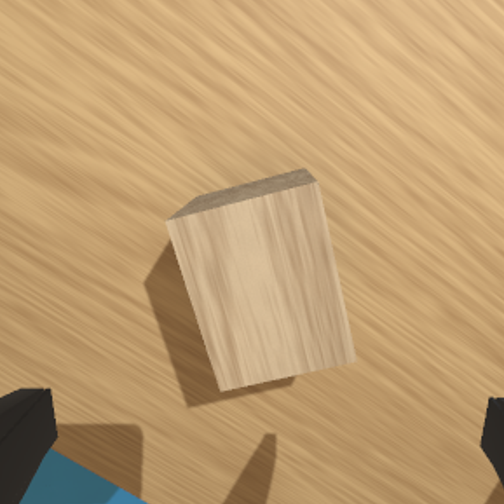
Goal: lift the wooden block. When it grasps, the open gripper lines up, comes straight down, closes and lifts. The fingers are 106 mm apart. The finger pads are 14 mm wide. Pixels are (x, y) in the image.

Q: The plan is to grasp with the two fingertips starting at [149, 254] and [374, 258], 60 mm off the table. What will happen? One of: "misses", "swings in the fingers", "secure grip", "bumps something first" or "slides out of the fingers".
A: secure grip
